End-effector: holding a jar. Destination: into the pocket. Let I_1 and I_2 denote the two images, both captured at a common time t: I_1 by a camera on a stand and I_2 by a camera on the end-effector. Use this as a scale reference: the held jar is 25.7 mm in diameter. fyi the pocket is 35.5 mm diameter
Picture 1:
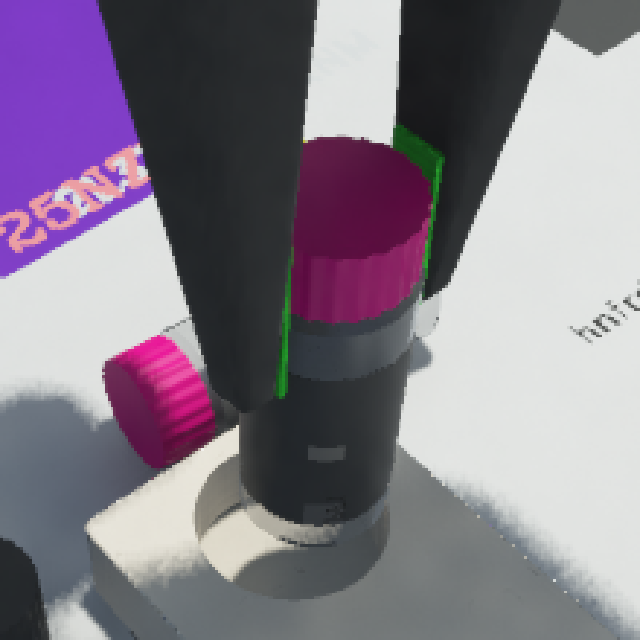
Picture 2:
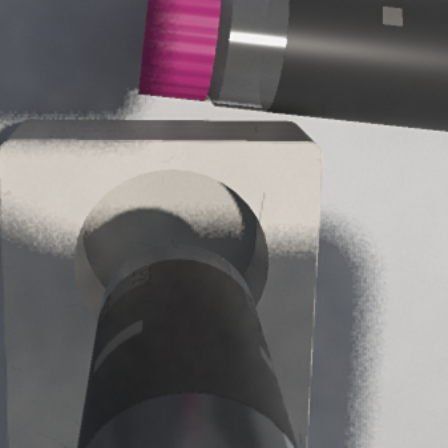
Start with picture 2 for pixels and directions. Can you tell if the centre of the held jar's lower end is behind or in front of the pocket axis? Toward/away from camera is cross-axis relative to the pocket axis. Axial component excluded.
behind
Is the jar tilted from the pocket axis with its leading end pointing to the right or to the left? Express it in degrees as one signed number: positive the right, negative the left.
0.1
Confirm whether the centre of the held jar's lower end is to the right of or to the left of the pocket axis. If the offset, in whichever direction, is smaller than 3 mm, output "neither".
neither
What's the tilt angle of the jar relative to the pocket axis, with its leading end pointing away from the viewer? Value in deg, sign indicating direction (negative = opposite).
-0.6
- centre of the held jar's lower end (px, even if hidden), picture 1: (311, 492)
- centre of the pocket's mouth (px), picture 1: (291, 517)
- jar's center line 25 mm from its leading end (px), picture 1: (320, 401)
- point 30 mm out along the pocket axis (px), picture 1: (298, 412)
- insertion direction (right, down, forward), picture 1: [0.06, 0.59, 0.81]
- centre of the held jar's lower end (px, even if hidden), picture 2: (176, 312)
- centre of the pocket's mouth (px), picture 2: (171, 264)
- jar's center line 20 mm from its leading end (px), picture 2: (181, 375)
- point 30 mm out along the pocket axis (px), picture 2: (176, 343)
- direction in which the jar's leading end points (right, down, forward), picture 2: [0.00, -0.20, 0.98]
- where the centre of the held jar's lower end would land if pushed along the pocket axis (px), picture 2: (174, 284)
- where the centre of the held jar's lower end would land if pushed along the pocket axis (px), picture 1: (308, 529)
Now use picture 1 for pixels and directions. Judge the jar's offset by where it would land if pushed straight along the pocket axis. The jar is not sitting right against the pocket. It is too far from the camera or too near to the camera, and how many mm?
Too near to the camera, by 2.4 mm.
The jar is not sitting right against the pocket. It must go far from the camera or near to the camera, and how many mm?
Far from the camera, by 2.4 mm.
